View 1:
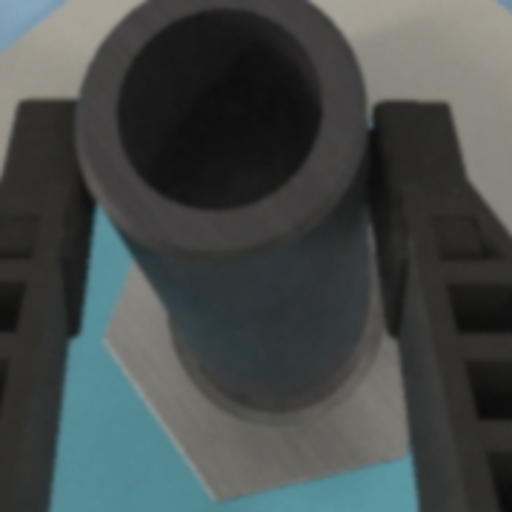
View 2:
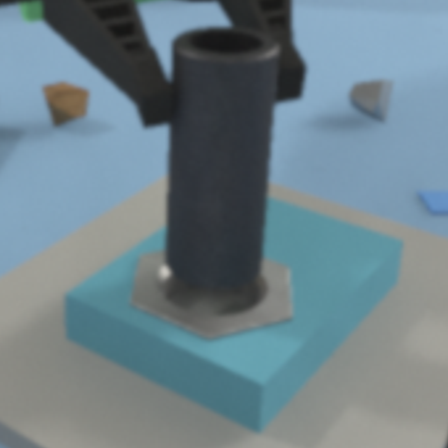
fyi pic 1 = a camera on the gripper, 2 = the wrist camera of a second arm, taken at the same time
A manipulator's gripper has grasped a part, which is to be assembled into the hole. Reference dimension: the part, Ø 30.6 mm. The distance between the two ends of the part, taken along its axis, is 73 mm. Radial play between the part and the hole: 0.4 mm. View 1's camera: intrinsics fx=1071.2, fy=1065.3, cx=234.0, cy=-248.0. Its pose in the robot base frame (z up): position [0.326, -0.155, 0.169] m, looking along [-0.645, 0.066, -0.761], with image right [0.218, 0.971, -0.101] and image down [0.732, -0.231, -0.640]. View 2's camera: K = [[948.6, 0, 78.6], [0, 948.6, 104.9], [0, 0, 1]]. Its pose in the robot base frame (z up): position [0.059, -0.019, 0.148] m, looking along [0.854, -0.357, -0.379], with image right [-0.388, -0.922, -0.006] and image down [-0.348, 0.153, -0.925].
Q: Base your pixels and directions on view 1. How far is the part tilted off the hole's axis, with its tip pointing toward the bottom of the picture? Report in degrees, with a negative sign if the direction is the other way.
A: 0
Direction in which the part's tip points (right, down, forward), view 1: [0.10, 0.64, 0.76]
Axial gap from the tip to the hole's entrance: 8.0 mm
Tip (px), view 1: (271, 285)
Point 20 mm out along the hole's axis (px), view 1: (265, 265)
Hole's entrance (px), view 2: (211, 283)
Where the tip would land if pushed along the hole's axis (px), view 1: (275, 298)
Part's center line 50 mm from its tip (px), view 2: (221, 115)
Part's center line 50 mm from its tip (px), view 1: (240, 178)
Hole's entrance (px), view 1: (275, 299)
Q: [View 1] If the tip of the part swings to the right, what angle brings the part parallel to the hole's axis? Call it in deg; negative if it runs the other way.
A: 0
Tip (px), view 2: (213, 261)
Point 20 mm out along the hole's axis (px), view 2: (214, 228)
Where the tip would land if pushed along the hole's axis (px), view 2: (211, 283)
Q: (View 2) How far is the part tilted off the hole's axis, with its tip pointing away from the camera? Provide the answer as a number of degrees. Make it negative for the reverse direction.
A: 0
